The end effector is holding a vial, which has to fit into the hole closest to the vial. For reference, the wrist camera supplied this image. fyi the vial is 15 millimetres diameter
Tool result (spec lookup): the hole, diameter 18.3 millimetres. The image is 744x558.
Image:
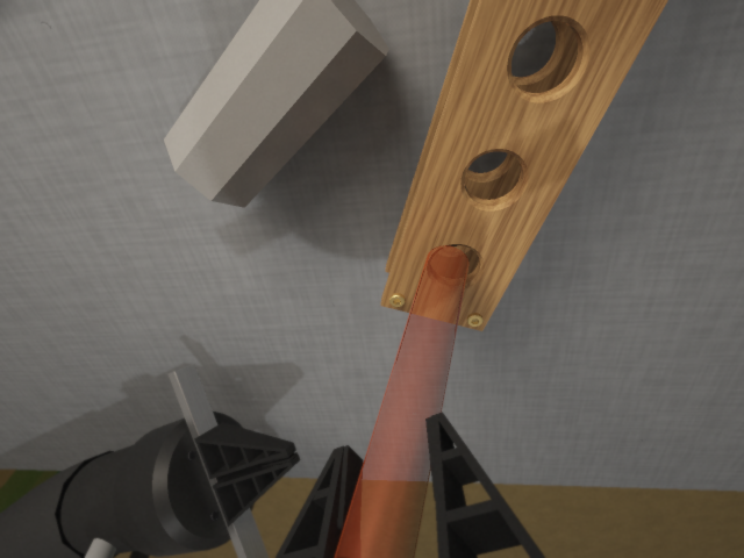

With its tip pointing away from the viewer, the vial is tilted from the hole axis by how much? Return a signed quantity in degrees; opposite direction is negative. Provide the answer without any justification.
-4

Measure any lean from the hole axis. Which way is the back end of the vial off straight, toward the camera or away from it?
Away from the camera, by 4°.

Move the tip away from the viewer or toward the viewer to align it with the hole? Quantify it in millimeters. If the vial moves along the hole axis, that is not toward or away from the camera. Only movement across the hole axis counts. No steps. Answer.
Away, 6.0 mm

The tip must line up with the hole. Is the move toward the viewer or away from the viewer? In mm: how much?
Away, 6.0 mm

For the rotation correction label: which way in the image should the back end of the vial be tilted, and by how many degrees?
Right, 11°

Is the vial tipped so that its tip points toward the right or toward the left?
Its tip points toward the right.
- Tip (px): (447, 260)
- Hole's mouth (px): (455, 268)
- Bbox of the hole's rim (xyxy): [430, 247, 480, 287]
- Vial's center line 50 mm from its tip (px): (419, 376)
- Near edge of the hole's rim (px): (453, 247)
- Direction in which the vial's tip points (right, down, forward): [0.28, -0.65, 0.70]
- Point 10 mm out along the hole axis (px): (457, 284)
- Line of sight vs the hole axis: 35°
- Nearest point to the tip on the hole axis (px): (455, 274)
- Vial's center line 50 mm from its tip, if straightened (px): (456, 369)
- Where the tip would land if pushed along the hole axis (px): (447, 255)
